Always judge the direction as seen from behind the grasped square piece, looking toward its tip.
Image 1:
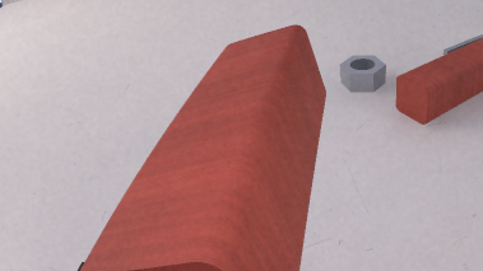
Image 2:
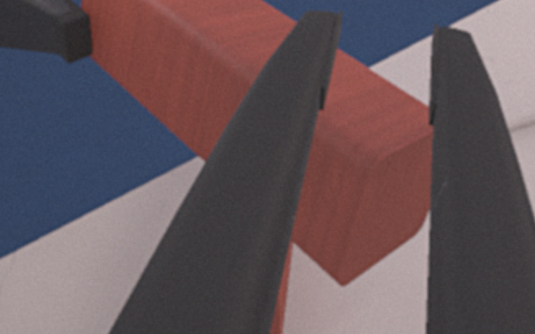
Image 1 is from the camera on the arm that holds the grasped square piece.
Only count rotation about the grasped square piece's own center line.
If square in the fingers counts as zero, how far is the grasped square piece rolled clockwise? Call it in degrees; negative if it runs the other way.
-13
